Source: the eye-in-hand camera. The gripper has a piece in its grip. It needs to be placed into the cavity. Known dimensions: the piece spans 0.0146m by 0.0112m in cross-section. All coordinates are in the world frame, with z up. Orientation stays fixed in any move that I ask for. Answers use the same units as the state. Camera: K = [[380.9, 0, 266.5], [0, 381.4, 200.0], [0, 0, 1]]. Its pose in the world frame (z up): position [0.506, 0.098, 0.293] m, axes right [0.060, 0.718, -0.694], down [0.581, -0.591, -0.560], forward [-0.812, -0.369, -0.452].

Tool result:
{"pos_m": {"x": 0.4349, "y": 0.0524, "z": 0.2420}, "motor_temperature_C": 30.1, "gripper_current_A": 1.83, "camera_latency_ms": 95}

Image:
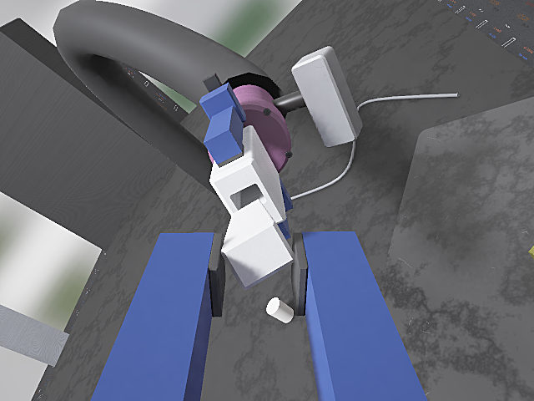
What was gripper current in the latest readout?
1.83 A
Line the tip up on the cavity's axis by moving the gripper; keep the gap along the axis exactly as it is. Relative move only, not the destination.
{"x": -0.0002, "y": -0.0004, "z": 0.0016}
